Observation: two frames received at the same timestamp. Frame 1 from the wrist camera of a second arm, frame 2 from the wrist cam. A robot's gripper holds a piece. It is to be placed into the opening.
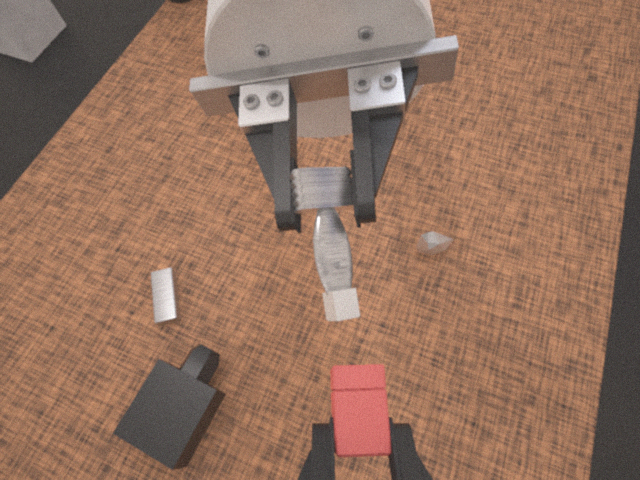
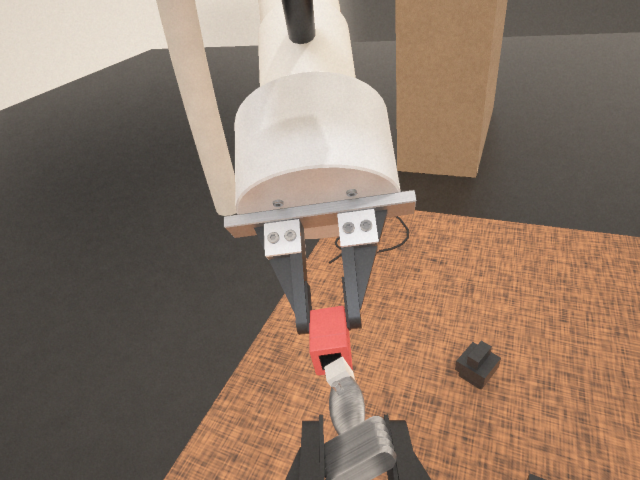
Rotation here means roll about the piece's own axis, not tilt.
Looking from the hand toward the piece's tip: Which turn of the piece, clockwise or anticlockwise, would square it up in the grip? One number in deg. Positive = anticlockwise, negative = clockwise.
-31.9
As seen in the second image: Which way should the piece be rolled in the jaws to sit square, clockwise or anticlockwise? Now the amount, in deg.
Clockwise, 31.9 degrees
